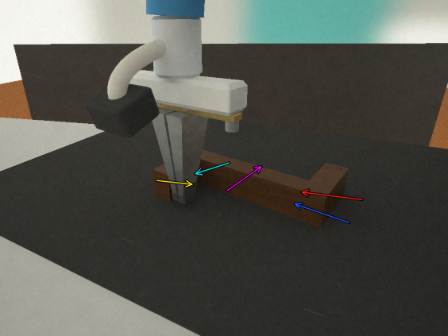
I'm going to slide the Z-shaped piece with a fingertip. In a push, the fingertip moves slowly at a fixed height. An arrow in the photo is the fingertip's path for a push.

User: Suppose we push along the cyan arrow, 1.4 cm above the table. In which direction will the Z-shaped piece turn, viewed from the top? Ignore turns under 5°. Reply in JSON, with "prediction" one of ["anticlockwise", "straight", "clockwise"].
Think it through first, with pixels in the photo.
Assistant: The push goes from (229, 162) to (195, 173).
In the photo, it goes mostly left.
The center of mass is at (249, 182).
The push's line passes above the center of mass.
Pushing left, above the center of mass, turns it counterclockwise.
Answer: {"prediction": "anticlockwise"}
